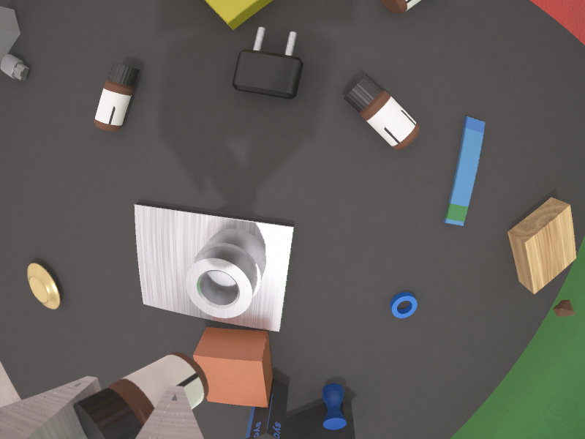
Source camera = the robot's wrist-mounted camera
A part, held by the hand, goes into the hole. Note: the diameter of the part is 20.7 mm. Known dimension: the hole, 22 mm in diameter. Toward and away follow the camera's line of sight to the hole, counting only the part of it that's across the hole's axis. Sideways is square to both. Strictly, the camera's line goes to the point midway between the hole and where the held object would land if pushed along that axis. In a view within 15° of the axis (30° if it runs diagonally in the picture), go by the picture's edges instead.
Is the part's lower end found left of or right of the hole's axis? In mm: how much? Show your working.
Leading end at (189, 375), hole at (217, 289)
Gap along the axis ≈ 62.2 mm
Pushed straight in, it lands at (229, 290)
Its miss has a component of 10.4 px right
Scale that way ≈ 1.85 px/mm
Offset = 10.4 / 1.85 = 5.6 mm
Answer: 5.6 mm right
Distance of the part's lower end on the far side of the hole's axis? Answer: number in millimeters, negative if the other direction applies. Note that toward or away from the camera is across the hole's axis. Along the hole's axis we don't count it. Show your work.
Leading end at (189, 375), hole at (217, 289)
Gap along the axis ≈ 62.2 mm
Pushed straight in, it lands at (229, 290)
Its miss has a component of 4.6 px closer to the camera
Scale that way ≈ 1.48 px/mm
Offset = 4.6 / 1.48 = 3.1 mm
Answer: -3.1
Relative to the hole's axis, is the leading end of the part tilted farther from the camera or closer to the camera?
Farther
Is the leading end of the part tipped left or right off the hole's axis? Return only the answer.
Right
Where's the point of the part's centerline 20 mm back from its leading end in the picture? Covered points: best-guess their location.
(150, 399)
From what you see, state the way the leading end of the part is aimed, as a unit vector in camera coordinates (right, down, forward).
[0.39, -0.03, 0.92]
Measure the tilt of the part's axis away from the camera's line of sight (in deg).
54
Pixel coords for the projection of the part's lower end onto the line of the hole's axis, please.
(174, 372)
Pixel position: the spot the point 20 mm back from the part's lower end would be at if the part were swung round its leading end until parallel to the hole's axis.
(171, 416)
